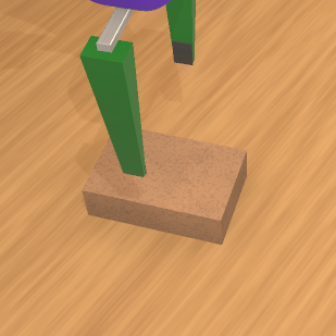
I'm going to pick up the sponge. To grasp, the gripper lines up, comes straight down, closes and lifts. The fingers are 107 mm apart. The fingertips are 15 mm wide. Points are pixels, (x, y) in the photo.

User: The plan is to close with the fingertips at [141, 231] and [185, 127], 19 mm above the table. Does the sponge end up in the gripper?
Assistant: Yes
